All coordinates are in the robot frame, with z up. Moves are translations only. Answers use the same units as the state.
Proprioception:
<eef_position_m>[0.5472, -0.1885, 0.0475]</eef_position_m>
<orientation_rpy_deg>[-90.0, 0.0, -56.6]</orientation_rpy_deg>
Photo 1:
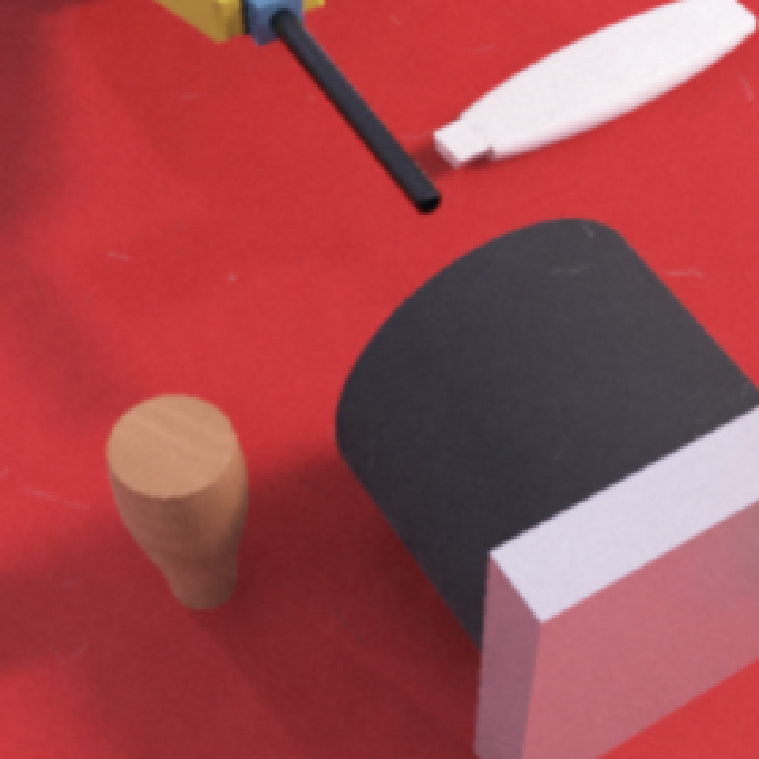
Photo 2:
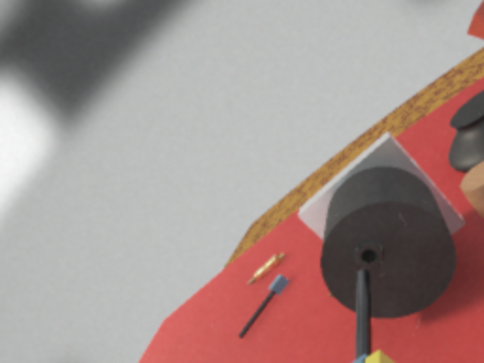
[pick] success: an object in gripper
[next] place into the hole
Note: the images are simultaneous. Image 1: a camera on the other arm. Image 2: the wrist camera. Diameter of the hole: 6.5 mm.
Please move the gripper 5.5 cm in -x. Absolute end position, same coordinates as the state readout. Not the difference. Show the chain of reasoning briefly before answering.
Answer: Now at [0.5472, -0.1885, 0.0475]
Move by [-0.0550, 0.0000, 0.0000]
x: 0.5472 - 0.0550 = 0.4922
y: -0.1885 + 0.0000 = -0.1885
z: 0.0475 + 0.0000 = 0.0475
=> [0.4922, -0.1885, 0.0475]
